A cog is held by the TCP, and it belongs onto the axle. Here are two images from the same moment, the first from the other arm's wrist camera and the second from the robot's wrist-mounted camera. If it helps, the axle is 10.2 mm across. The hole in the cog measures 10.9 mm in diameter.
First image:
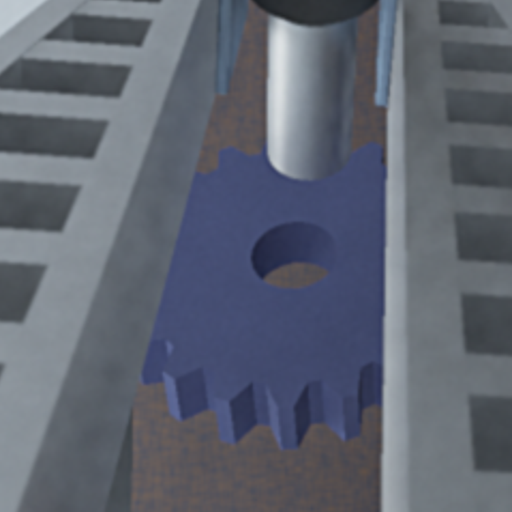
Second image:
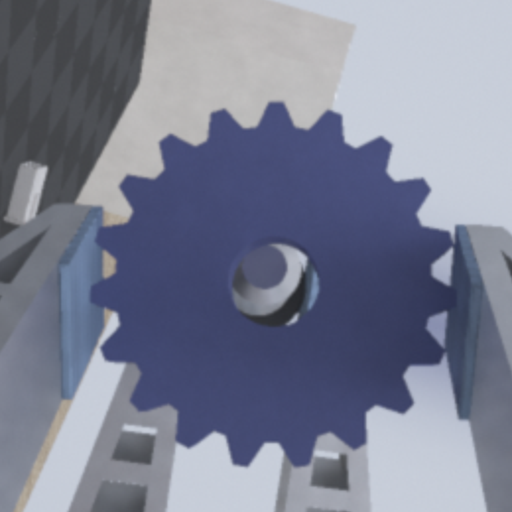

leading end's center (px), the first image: (294, 254)
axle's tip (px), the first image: (309, 161)
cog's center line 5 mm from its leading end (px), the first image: (296, 281)
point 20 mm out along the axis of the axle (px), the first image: (305, 274)
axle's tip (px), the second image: (265, 266)
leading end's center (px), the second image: (275, 287)
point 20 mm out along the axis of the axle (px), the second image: (272, 249)
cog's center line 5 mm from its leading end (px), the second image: (274, 283)
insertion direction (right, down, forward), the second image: [-0.09, 0.14, 0.99]
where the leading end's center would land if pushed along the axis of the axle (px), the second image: (270, 294)
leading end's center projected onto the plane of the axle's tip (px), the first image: (296, 183)

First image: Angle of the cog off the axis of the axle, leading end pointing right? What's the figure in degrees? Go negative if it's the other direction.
-4.4

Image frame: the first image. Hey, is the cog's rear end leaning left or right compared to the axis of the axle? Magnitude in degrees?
right, 4.4 degrees

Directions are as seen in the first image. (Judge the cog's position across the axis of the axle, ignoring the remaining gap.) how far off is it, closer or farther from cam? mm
closer, 3.6 mm

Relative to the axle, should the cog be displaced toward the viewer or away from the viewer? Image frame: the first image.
Away from the viewer

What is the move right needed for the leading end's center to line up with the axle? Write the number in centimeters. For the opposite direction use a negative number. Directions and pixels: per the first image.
+0.15

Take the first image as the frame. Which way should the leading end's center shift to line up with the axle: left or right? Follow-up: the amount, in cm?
right, 0.15 cm
